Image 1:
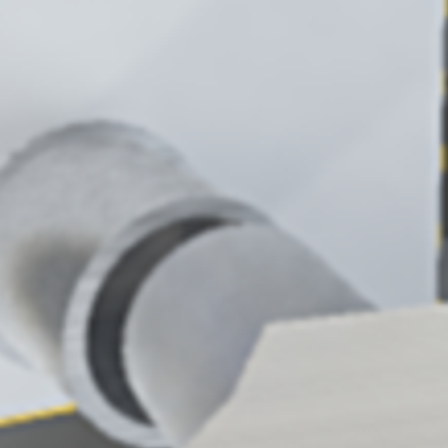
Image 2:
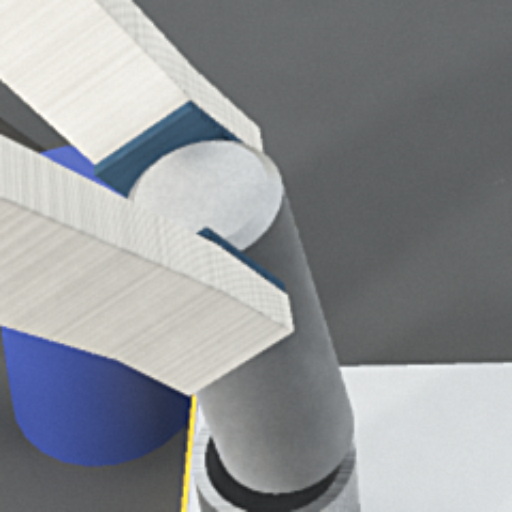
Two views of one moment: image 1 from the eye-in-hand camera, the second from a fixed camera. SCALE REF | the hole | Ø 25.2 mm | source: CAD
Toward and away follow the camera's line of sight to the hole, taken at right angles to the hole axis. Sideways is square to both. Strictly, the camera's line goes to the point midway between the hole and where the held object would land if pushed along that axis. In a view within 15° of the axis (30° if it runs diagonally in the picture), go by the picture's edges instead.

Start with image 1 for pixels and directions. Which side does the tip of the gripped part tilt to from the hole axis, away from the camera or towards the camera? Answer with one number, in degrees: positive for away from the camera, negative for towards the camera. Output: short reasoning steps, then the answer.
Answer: If it were straight, the gripped part would be seen about 31° from end-on
It's seen about 28° from end-on
Its tail end leans 31 - 28 = 3° towards the camera, so its tip points away from the camera
Final answer: 3
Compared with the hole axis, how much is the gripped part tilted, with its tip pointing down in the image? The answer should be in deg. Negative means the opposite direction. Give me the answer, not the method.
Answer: -6
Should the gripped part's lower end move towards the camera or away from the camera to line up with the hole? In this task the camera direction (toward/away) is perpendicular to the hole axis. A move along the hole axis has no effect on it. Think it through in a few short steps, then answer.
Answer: Image 1: tip at [228, 324], hole at [190, 322]
Image 2: tip at [288, 437], hole at [274, 453]
Let g be the gap along the axis, d the offset away from image 1's camera, and s the offset downward in image 1
s ≈ -2.3 mm
In image 1 it looks 3.7 mm out along the axis: 0.5 g + 0.86 d + 0.01 s = 3.7
In image 2 it looks 2.5 mm out along the axis: 0.57 g - 0.63 d - 0.53 s = 2.5
Solving: g = 4.3 mm, d = 1.8 mm
Final answer: Towards
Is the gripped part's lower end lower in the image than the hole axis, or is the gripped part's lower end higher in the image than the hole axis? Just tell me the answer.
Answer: Higher
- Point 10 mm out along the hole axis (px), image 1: [226, 349]
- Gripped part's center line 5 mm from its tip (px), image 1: [242, 340]
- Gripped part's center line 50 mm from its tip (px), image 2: [227, 267]
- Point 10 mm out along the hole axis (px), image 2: [269, 421]
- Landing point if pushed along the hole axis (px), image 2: [289, 451]
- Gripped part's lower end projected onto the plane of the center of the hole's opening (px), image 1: [213, 313]
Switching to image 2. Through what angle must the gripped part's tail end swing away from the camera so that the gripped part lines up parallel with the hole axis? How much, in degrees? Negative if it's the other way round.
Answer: 1
